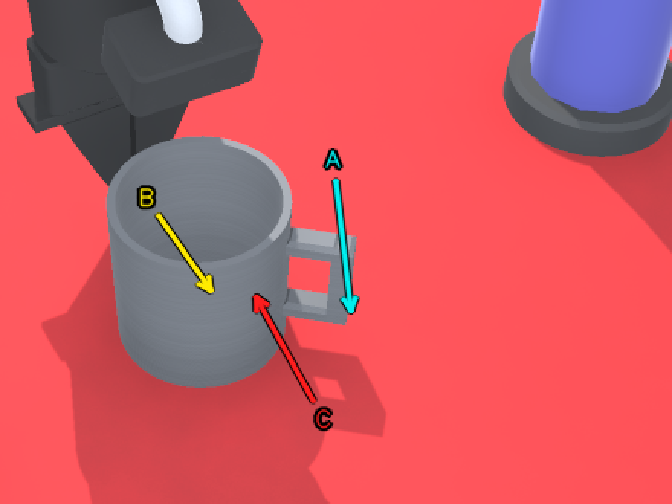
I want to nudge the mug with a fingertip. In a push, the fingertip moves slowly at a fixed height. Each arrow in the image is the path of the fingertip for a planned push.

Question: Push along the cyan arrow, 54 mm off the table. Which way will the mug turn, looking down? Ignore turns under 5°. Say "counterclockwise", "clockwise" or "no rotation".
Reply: clockwise
